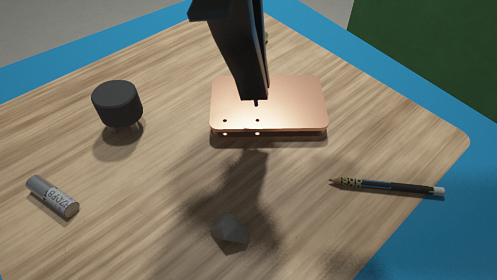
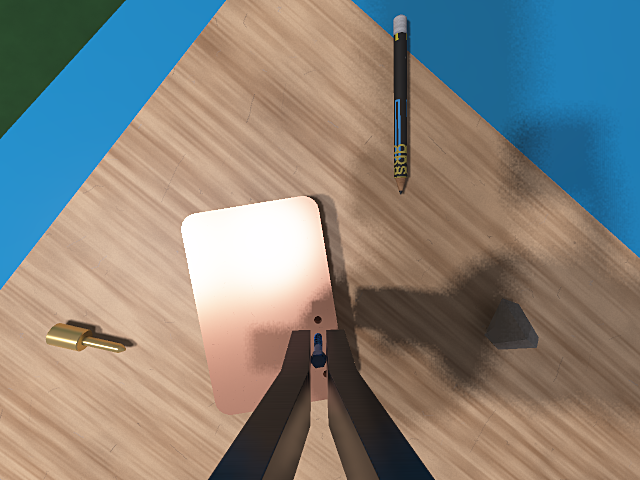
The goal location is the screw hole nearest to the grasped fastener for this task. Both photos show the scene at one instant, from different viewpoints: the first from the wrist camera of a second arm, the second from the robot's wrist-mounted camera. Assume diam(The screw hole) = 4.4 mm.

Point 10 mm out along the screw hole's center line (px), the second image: [318, 326]
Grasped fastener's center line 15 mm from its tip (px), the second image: [318, 353]
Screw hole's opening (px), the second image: [317, 319]
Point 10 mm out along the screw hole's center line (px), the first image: [257, 113]
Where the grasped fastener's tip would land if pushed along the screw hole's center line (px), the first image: [255, 120]
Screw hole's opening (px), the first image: [257, 120]
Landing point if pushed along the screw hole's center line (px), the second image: [317, 322]

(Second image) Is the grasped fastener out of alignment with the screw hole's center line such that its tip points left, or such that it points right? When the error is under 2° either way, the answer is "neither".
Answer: neither
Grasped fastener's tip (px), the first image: [256, 105]
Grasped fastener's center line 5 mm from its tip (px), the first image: [255, 101]

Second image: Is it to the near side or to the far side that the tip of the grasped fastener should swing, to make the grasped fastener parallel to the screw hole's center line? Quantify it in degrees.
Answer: 6° to the far side

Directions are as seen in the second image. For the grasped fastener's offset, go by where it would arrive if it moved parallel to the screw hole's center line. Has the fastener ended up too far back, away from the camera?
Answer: Yes

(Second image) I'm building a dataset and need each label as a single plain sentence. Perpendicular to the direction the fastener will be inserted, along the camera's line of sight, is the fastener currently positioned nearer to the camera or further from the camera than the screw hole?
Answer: It is positioned further from the camera.
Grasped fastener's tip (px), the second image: [318, 336]
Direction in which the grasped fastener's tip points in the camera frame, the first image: [0.10, 0.63, 0.77]
